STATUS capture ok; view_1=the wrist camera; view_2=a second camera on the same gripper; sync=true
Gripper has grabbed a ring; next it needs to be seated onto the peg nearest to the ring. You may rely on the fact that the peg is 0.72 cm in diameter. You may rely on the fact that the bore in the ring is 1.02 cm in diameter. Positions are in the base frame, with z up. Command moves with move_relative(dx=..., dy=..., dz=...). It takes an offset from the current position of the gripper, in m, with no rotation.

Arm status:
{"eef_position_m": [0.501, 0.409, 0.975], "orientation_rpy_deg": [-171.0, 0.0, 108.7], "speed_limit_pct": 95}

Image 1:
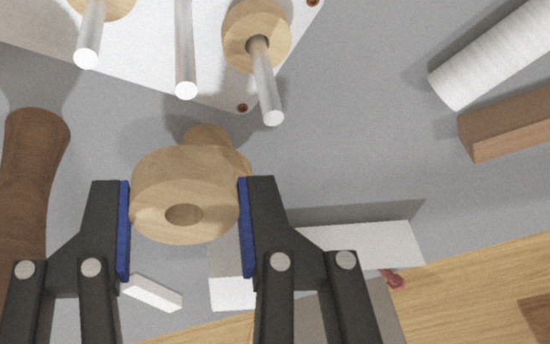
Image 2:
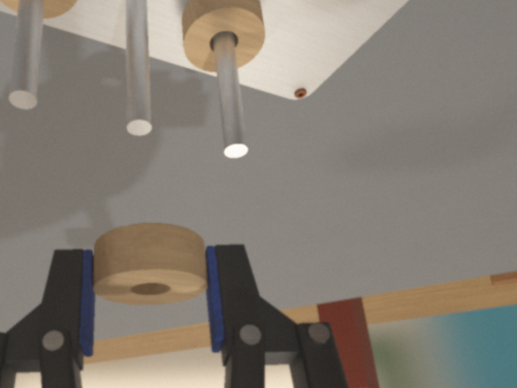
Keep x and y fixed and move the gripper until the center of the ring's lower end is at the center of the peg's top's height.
move_relative(dx=0.000, dy=0.000, dz=-0.038)
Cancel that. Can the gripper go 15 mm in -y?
move_relative(dx=0.000, dy=-0.015, dz=0.000)
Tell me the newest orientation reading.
[-171.0, 0.0, 108.7]
